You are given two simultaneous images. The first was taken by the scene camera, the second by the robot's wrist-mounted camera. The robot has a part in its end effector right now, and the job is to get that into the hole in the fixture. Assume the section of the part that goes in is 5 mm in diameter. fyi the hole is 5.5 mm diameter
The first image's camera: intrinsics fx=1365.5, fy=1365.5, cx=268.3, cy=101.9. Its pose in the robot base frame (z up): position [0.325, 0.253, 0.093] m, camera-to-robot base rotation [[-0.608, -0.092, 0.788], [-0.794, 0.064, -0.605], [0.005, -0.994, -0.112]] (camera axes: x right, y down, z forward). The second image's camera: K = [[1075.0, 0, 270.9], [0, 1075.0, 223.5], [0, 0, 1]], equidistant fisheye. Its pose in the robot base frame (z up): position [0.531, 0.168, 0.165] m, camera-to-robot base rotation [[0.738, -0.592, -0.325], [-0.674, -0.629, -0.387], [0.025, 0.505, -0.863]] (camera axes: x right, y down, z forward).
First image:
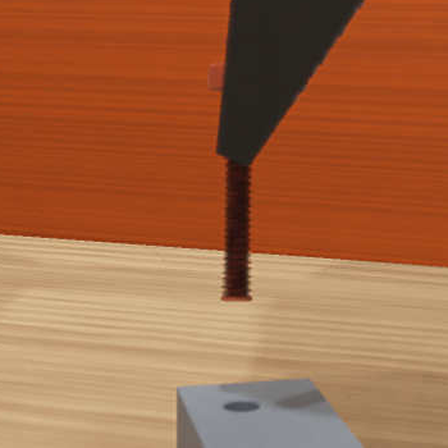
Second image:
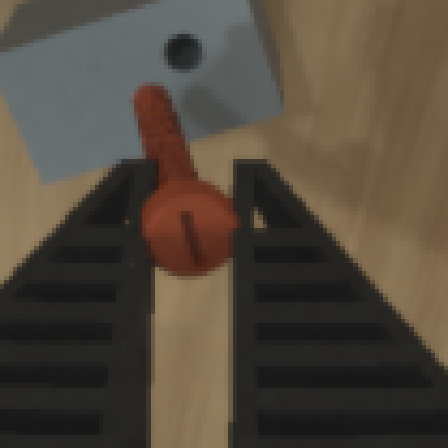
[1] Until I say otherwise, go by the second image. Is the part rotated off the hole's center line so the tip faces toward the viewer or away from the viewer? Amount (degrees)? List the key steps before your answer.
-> Tip at (151, 100)
30 mm back along its center line: (185, 213)
If it were straight, that would be at (129, 219)
The difference has a component of 11.2 px toward the viewer
At about 8.52 px/mm, that's 11.2 / 8.52 = 1.3 mm
Its tail end leans asin(1.3 / 30) = 2° that way, so its tip points away from the viewer
Answer: away, 2°

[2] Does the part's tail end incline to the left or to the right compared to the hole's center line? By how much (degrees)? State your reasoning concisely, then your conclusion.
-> Tip at (151, 100)
30 mm back along its center line: (185, 213)
If it were straight, that would be at (129, 219)
The difference has a component of 54.6 px to the right
At about 9.84 px/mm, that's 54.6 / 9.84 = 5.5 mm
Its tail end leans asin(5.5 / 30) = 11° that way, so its tip points to the left
Answer: right, 11°
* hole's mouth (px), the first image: (241, 405)
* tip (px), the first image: (236, 300)
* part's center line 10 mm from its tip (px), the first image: (237, 233)
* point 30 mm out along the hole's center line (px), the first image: (242, 211)
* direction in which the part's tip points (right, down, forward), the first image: [-0.01, 1.00, -0.08]
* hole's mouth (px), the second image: (183, 53)
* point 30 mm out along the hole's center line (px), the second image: (171, 147)
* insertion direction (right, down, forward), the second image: [-0.02, -0.50, 0.86]
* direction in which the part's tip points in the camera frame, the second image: [-0.21, -0.49, 0.85]
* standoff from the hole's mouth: 17.2 mm
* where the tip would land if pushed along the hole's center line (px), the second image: (160, 50)
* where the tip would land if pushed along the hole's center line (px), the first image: (236, 412)
